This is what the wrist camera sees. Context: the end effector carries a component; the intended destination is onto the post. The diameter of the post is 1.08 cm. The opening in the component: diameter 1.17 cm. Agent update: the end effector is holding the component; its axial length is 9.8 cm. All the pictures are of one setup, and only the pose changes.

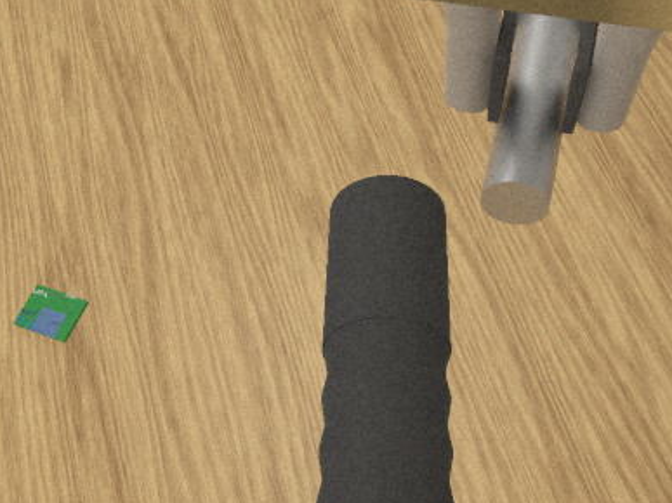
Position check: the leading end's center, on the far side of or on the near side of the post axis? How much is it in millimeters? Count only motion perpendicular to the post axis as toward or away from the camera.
near side, 8.7 mm

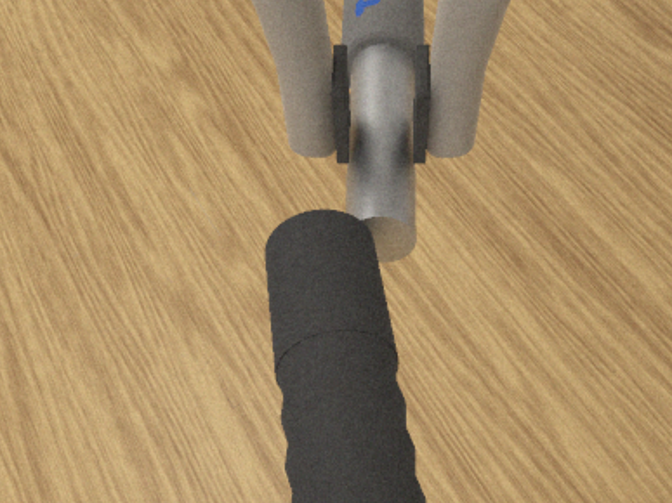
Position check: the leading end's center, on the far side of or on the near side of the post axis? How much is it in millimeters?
far side, 0.7 mm

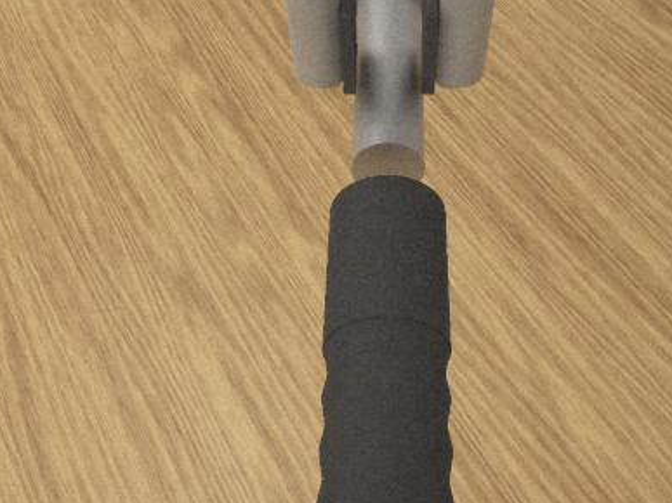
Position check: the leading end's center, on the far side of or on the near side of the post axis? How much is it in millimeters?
0.0 mm
